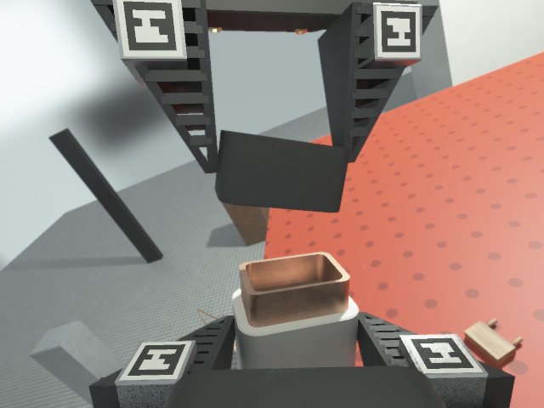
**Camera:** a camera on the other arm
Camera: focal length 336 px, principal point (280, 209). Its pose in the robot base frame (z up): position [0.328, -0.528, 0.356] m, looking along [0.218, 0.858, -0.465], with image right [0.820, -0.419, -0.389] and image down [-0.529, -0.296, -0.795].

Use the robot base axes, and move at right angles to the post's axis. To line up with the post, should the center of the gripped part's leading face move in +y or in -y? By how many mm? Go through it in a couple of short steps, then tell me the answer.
Move right ≈ 5.9 mm, along [0.83, -0.42, -0.37]
Move away from the camera ≈ -0.8 mm, along [0.37, 0.91, -0.20]
y: 5.9 × -0.42 + -0.8 × 0.91 = -3.2 mm
=> -y, 3.2 mm
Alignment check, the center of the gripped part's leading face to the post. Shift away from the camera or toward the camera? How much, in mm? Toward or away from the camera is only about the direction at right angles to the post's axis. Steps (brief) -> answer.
Leading end at (275, 200), post at (292, 271)
Gap along the axis ≈ 28.4 mm
Pushed straight on, it lands at (277, 270)
Its miss has a component of 0.9 px away from the camera
Scale that way ≈ 1.25 px/mm
Offset = 0.9 / 1.25 = 0.7 mm
=> toward, 0.7 mm
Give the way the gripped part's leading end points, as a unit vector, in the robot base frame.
[-0.58, -0.05, -0.81]
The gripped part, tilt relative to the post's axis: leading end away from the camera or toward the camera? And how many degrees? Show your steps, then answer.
If it were straight, the gripped part would be seen about 74° from end-on
It's seen about 80° from end-on
Its tail end leans 80 - 74 = 6° away from the camera, so its leading end points toward the camera
=> toward, 6 degrees
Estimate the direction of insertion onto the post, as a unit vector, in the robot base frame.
[-0.42, -0.03, -0.91]
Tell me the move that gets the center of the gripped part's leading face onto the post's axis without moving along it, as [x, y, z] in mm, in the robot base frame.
[4.6, -3.2, -2.0]
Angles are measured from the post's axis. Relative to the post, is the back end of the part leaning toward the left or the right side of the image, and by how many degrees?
Toward the right side, 9 degrees
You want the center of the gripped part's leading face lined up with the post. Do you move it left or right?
right
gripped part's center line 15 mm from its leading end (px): (280, 158)
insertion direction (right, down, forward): [0.02, 0.95, 0.31]
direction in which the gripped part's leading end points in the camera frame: [-0.14, 0.97, 0.21]
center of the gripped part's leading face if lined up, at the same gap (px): (291, 200)
